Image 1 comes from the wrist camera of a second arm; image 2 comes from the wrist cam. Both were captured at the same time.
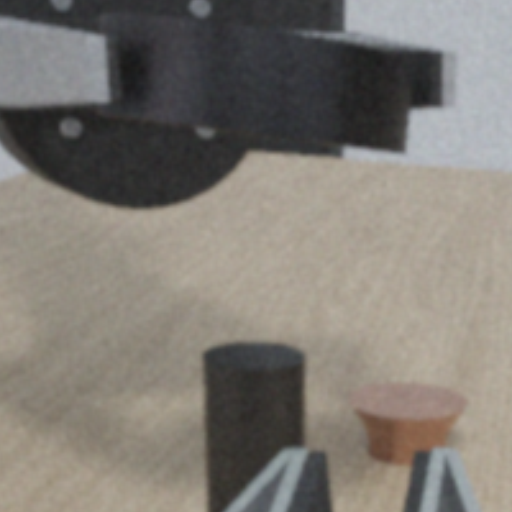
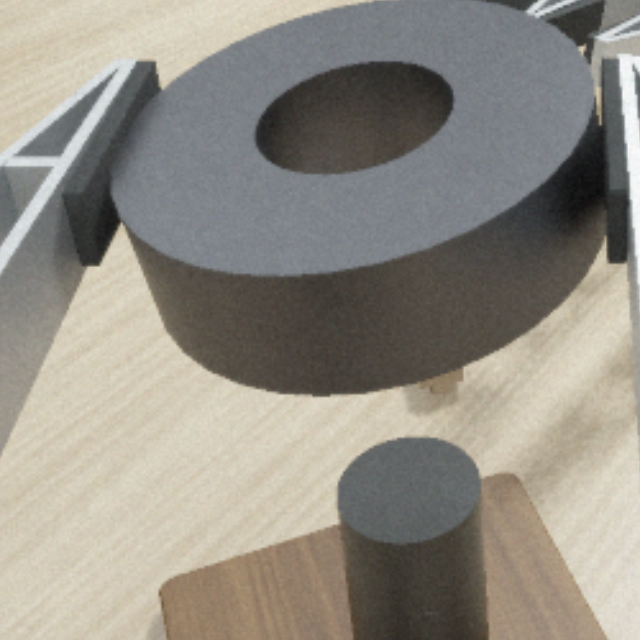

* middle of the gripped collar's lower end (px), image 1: (255, 135)
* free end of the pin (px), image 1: (254, 355)
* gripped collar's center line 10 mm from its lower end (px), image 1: (258, 82)
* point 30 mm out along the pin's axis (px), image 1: (252, 210)
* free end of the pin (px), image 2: (409, 487)
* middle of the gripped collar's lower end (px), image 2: (384, 227)
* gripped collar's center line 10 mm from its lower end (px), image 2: (368, 166)
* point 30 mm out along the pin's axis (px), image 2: (394, 322)
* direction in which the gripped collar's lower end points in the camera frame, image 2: [0.12, 0.84, 0.54]
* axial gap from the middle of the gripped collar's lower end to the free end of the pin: 44.9 mm
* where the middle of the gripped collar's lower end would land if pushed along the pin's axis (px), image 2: (406, 483)
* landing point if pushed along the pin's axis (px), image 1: (258, 355)
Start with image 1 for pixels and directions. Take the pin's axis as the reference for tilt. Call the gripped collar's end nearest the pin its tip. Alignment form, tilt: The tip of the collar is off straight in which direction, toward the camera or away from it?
The tip is off straight by 7° toward the camera.
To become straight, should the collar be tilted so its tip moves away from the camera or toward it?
It should be tilted so its tip moves away from the camera.
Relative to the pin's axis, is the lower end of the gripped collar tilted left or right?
left
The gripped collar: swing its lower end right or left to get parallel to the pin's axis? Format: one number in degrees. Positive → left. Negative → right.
-5
